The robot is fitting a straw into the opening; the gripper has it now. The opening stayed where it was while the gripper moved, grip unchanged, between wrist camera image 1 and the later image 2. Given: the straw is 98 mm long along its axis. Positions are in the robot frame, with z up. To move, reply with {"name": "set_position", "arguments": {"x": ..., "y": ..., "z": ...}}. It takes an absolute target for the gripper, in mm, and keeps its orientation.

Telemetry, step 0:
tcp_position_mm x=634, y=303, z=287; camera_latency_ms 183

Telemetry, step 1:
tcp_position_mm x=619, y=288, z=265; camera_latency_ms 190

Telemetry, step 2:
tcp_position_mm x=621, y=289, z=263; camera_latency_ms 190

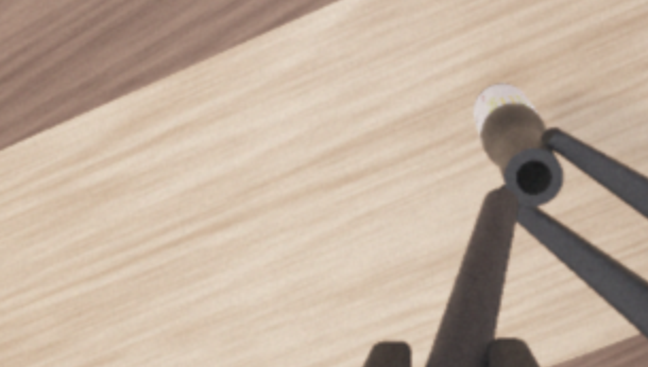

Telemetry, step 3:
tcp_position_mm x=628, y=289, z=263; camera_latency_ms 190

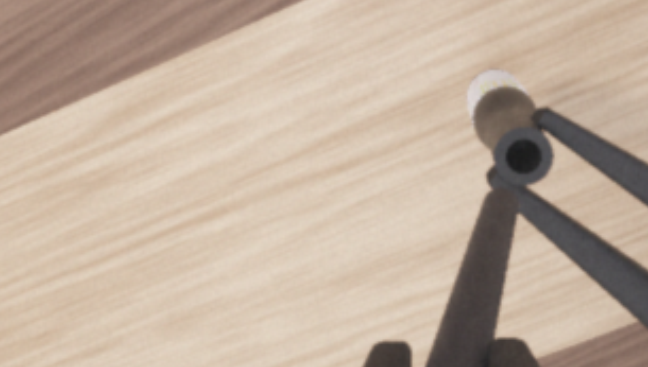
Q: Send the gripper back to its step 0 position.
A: {"name": "set_position", "arguments": {"x": 634, "y": 303, "z": 287}}
